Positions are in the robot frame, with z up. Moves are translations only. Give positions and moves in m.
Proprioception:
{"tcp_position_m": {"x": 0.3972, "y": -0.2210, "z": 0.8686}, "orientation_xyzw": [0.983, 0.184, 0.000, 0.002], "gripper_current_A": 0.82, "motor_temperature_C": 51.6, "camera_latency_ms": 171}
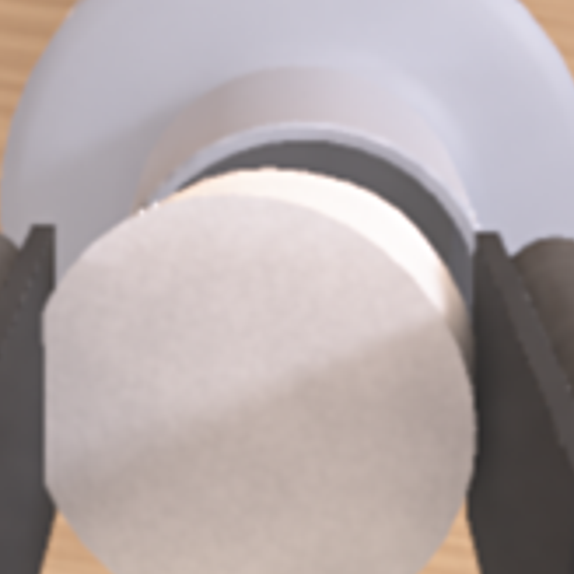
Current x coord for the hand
0.3972
